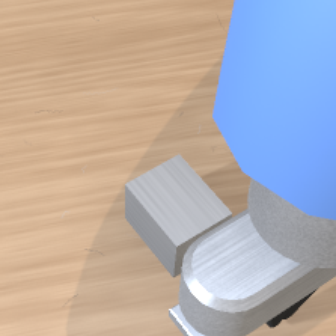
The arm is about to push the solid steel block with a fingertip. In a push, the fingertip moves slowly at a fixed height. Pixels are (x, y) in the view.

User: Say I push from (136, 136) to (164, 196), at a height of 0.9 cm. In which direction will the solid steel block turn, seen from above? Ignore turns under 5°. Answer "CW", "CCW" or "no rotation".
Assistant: no rotation
